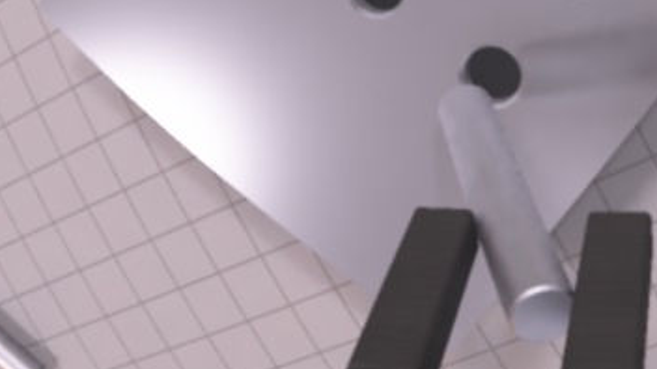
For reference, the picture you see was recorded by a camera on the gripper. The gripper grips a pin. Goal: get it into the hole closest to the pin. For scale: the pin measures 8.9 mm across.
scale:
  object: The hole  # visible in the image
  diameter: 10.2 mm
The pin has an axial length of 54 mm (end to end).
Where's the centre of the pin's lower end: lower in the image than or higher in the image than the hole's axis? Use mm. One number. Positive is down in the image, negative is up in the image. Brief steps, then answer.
Tip at [465, 107], hole at [491, 76]
Gap along the axis ≈ 8.8 mm
Pushed straight in, it lands at [477, 93]
Its miss has a component of 17.9 px down in the image
Scale that way ≈ 5.68 px/mm
Offset = 17.9 / 5.68 = 3.2 mm
So: 3.2
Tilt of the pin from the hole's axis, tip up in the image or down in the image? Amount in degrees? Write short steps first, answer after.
Tip at [465, 107]
50 mm back along its center line: [536, 296]
If it were straight, that would be at [367, 223]
The difference has a component of 81.8 px down in the image
At about 7.6 px/mm, that's 81.8 / 7.6 = 10.8 mm
Its back end leans asin(10.8 / 50) = 12° that way, so its tip points up in the image
So: up, 12°
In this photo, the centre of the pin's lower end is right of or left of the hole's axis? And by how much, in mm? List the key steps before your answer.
Tip at [465, 107], hole at [491, 76]
Gap along the axis ≈ 8.8 mm
Pushed straight in, it lands at [477, 93]
Its miss has a component of 14.7 px left
Scale that way ≈ 5.71 px/mm
Offset = 14.7 / 5.71 = 2.6 mm
So: left, 2.6 mm
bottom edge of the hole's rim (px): [492, 105]
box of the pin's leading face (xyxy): [441, 85, 489, 129]
